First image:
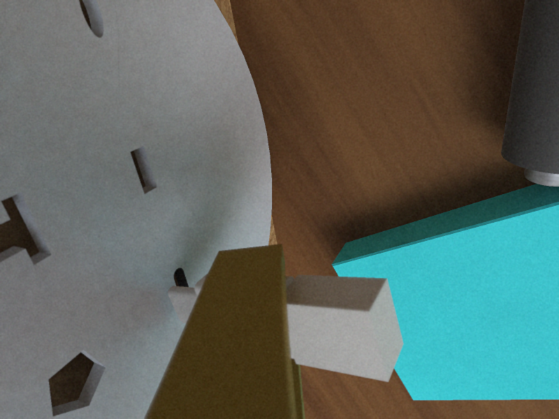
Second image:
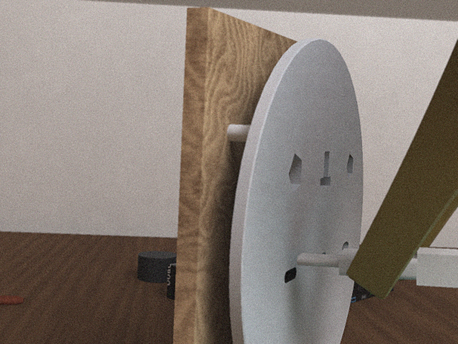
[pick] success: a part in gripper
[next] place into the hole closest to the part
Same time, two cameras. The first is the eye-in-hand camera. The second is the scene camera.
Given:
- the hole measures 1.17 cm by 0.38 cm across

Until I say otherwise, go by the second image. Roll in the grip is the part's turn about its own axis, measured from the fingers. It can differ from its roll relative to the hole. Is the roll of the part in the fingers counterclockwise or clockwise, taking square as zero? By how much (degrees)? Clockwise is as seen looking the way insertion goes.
Clockwise, 4°
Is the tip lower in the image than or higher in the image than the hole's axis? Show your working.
Tip at [299, 259], hole at [290, 275]
Gap along the axis ≈ 2.9 mm
Pushed straight in, it lands at [290, 257]
Its miss has a component of 17.0 px up in the image
Scale that way ≈ 3.14 px/mm
Offset = 17.0 / 3.14 = 5.4 mm
So: Higher
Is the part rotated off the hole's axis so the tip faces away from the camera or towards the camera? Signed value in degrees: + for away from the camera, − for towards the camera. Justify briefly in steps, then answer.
Tip at [299, 259]
30 mm back along its center line: [396, 264]
If it were straight, that would be at [394, 270]
The difference has a component of 3.0 px away from the camera
At about 0.62 px/mm, that's 3.0 / 0.62 = 4.8 mm
Its rear end leans asin(4.8 / 30) = 9° that way, so its tip points towards the camera
So: -9
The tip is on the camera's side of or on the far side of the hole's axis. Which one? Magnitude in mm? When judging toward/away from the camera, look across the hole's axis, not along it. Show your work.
The second image: tip at [299, 259], hole at [290, 275]
The first image: tip at [177, 304], hole at [182, 287]
Let g be the gap along the axis, d the offset away from the second image's camera, and s the offset downward in the second image
s ≈ -5.4 mm
In the second image it looks 2.2 mm out along the axis: 0.95 g + 0.32 d = 2.2
In the first image it looks 4.5 mm across the axis (down is positive): -0.83 d - 0.55 s = 4.5
Solving: g = 2.9 mm, d = -1.8 mm
So: Camera's side, 1.8 mm
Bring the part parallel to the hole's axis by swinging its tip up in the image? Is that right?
Yes
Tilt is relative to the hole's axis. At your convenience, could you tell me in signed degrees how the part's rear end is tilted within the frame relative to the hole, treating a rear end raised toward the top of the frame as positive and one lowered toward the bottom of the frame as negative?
+4°
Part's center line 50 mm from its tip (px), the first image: [361, 326]
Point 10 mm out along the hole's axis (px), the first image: [212, 293]
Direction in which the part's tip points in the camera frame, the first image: [-0.81, 0.06, 0.58]
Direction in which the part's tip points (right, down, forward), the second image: [-0.97, -0.03, 0.25]
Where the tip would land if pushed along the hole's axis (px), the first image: [169, 302]
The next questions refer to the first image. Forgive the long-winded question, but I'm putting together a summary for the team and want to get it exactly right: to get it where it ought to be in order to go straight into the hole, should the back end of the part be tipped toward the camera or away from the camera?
Away
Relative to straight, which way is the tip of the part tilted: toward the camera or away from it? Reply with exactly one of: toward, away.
away
